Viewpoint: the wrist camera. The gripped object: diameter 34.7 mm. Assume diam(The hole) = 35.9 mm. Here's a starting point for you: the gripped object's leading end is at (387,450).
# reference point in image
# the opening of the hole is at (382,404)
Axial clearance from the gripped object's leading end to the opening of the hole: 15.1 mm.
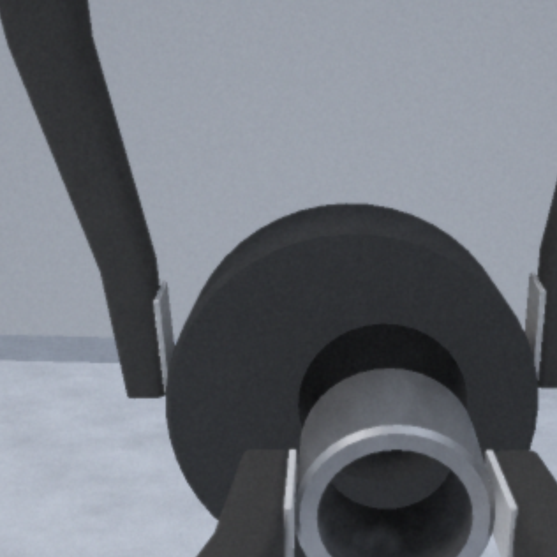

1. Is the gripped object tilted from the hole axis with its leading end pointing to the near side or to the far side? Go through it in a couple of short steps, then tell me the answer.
If it were straight, the gripped object would be seen about 25° from end-on
It's seen about 27° from end-on
Its back end leans 27 - 25 = 2° to the far side, so its leading end points to the near side
Answer: Near side
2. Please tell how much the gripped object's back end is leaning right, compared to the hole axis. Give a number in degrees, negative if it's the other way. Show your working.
Leading end at (387,450)
20 mm back along its center line: (392,501)
If it were straight, that would be at (394,497)
The difference has a component of 2.5 px left
At about 5.65 px/mm, that's 2.5 / 5.65 = 0.4 mm
Its back end leans asin(0.4 / 20) = 1° that way, so its leading end points right
Answer: -1
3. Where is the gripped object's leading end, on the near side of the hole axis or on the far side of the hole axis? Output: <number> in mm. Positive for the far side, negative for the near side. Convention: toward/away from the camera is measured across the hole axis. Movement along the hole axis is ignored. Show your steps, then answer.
Leading end at (387,450), hole at (382,404)
Gap along the axis ≈ 15.1 mm
Pushed straight in, it lands at (383,420)
Its miss has a component of 15.4 px to the far side
Scale that way ≈ 4.35 px/mm
Offset = 15.4 / 4.35 = 3.5 mm
Answer: +3.5
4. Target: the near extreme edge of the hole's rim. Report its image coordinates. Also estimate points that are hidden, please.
(370,324)
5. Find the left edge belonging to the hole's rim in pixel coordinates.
(299,417)
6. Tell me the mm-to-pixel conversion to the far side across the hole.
4.4
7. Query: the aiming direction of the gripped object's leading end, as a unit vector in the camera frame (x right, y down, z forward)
[0.02, -0.39, 0.92]
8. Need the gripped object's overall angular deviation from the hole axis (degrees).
2
